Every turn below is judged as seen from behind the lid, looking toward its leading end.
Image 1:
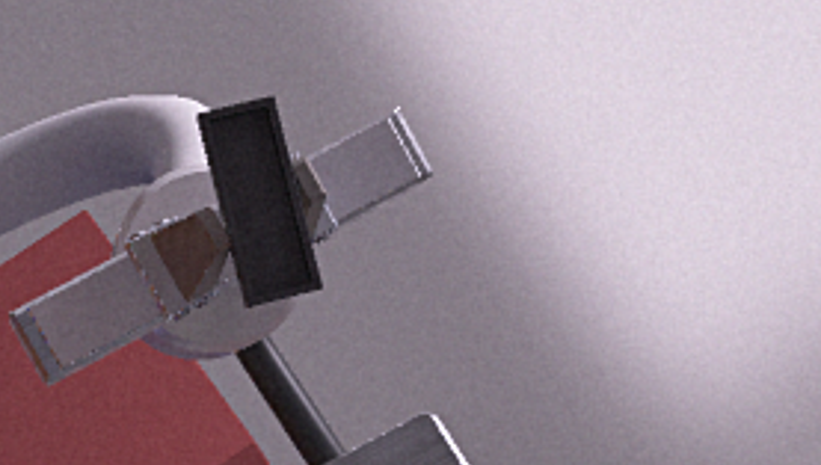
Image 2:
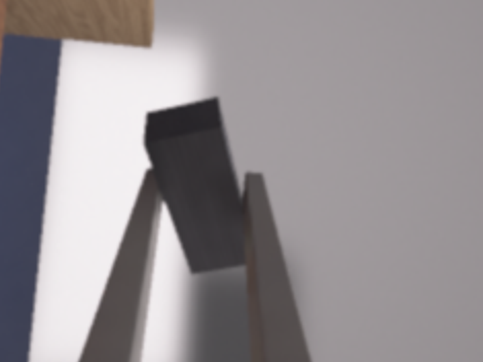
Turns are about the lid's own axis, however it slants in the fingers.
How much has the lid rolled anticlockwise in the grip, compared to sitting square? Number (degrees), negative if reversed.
14
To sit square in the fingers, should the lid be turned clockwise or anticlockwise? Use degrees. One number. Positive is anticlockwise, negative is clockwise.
-14
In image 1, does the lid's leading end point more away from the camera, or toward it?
Toward
